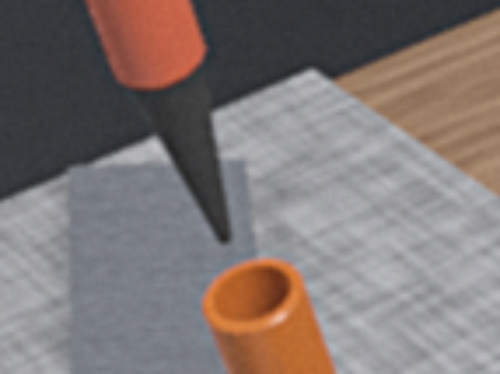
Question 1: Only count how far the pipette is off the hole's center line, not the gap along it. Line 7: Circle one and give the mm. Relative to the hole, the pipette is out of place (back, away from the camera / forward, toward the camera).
Back, away from the camera, 1 mm
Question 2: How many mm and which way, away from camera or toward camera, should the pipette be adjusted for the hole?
1 mm toward the camera.
